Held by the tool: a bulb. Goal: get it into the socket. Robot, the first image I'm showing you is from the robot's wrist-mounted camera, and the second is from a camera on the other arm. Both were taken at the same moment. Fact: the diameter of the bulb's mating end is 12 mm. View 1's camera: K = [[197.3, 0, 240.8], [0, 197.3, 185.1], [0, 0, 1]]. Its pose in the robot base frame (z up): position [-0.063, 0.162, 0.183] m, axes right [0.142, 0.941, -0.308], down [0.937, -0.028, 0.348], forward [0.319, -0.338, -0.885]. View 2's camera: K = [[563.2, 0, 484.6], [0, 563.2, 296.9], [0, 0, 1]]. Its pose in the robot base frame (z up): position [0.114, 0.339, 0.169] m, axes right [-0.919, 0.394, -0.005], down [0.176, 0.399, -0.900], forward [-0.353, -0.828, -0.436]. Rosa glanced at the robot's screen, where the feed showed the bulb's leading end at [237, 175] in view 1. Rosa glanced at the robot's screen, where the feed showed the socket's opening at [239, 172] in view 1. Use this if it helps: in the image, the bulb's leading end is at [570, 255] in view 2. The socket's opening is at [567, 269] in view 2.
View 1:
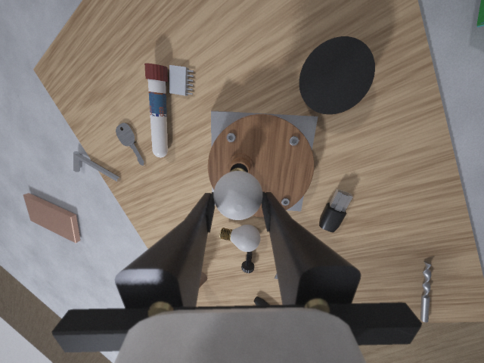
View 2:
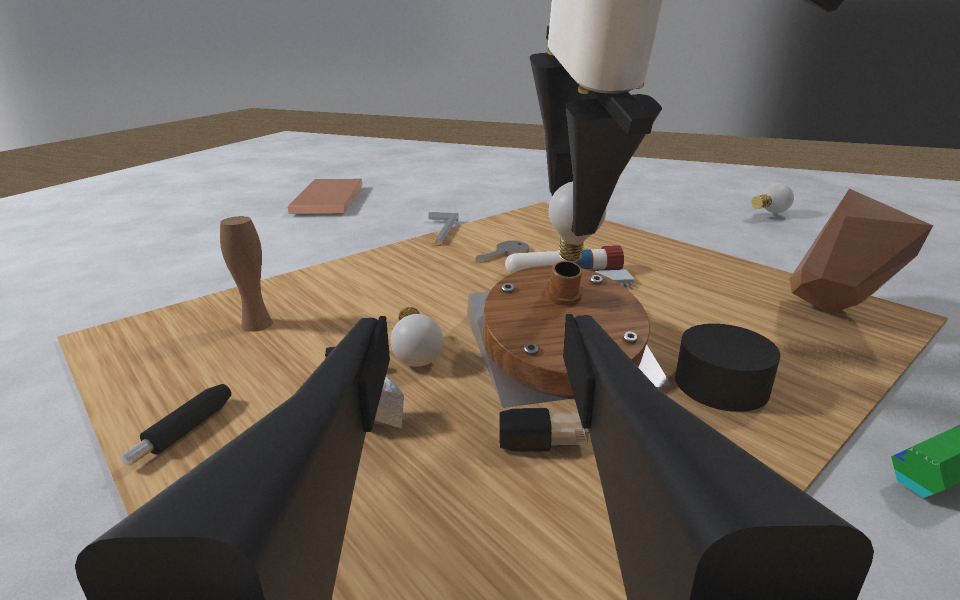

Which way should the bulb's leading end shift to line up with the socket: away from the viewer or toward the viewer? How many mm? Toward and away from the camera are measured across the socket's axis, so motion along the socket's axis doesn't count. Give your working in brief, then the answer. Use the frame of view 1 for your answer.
View 1: leading end at [237, 175], socket at [239, 172]
View 2: leading end at [570, 255], socket at [567, 269]
Let g be the gap along the axis, d the offset away from view 1's camera, and s the offset to the right in view 1
s ≈ 0.0 mm
In view 1 it looks 2.7 mm out along the axis: 0.32 g + 0.95 d = 2.7
In view 2 it looks 7.1 mm out along the axis: 0.81 g - 0.12 d - 0.57 s = 7.1
Solving: g = 8.7 mm, d = -0.1 mm
Final answer: Away, 0.1 mm
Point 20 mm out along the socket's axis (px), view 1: [236, 182]
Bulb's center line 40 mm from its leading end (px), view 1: [238, 207]
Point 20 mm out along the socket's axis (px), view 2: [573, 235]
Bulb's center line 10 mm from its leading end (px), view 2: [572, 239]
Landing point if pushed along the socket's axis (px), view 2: [567, 269]
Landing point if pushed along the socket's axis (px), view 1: [239, 171]
